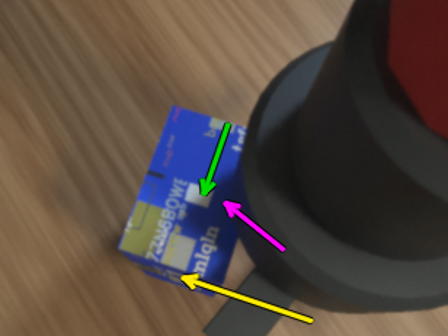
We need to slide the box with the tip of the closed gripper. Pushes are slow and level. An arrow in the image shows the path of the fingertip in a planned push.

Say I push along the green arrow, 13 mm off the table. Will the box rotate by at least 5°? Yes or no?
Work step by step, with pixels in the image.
The push goes from [227, 124] to [204, 193].
In the image, it goes mostly down.
The center of mass is at [196, 219]. Projected to the push's height, it's at [196, 232].
The push's line passes through the center of mass.
Pushing down, through the center of mass, slides it with almost no turn.
Answer: No
